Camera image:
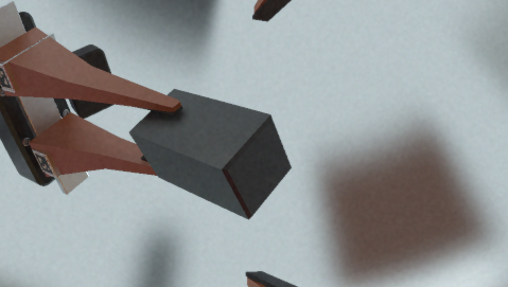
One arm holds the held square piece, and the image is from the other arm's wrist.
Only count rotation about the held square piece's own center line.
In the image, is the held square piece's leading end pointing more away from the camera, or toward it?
toward
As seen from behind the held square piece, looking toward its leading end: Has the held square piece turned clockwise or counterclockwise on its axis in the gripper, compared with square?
clockwise
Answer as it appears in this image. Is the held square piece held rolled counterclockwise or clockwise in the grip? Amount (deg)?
11 degrees counterclockwise
